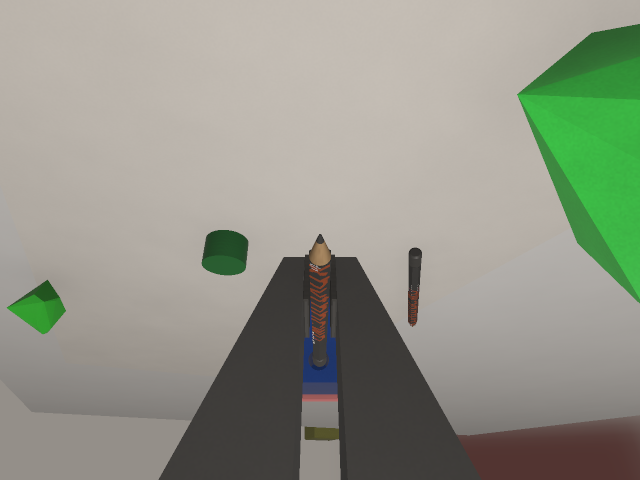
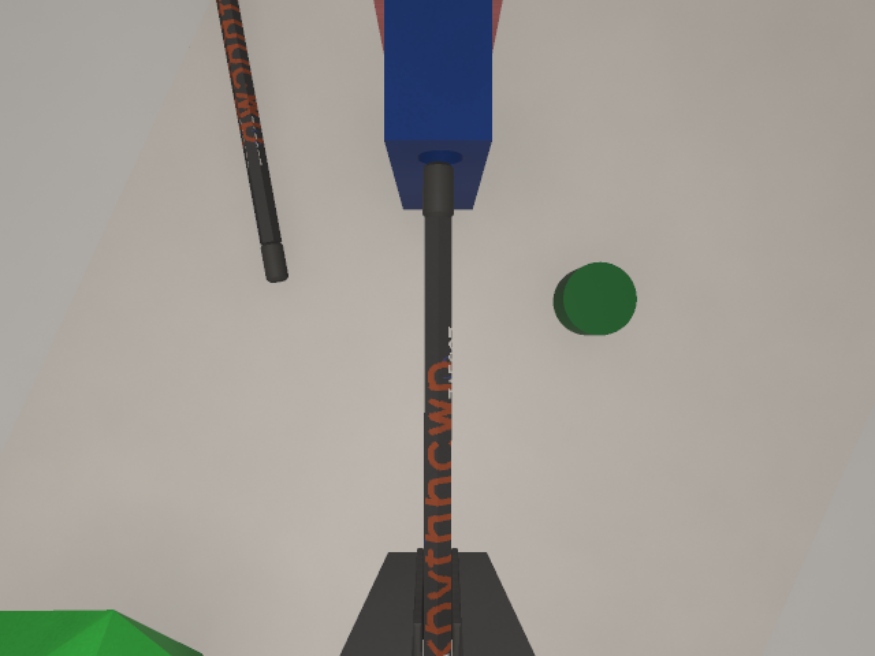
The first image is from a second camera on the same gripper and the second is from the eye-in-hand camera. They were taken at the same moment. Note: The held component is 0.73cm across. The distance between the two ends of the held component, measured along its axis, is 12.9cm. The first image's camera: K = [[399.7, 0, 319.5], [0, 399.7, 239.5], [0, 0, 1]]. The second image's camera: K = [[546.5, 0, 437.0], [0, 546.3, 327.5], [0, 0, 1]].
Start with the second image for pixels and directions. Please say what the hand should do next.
It's lined up and straight, so slide it straight in.
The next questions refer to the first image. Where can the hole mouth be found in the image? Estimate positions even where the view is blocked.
[318, 359]
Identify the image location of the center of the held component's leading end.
[319, 360]
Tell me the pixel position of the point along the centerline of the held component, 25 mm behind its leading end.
[319, 347]
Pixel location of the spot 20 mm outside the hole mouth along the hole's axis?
[318, 349]
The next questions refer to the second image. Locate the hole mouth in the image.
[440, 157]
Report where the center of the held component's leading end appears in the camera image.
[438, 164]
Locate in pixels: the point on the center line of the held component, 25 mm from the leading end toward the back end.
[438, 270]
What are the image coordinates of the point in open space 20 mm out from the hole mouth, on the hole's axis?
[440, 241]
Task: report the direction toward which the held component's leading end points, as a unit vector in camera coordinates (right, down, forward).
[0.00, -1.00, 0.01]
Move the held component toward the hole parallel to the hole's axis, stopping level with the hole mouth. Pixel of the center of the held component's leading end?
[438, 156]
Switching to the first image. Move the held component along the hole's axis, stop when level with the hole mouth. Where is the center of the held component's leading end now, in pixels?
[319, 361]
